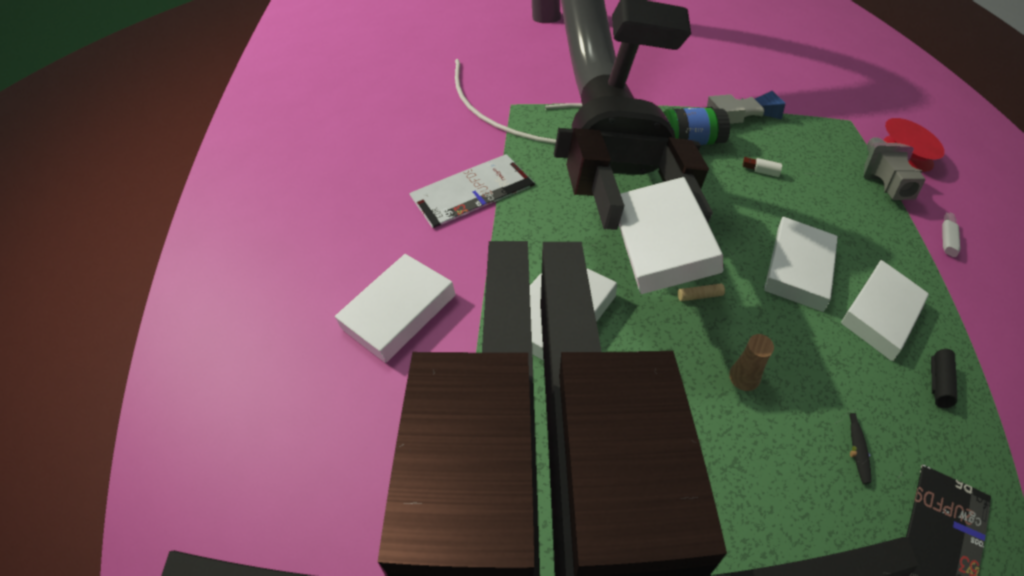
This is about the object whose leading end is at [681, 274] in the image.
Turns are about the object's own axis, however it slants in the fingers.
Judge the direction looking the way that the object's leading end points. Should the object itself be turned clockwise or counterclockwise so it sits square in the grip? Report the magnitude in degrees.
23.5° counterclockwise

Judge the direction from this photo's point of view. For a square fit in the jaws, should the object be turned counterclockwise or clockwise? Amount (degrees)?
23.5° clockwise

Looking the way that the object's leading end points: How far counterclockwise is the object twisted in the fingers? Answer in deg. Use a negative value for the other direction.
-23.5
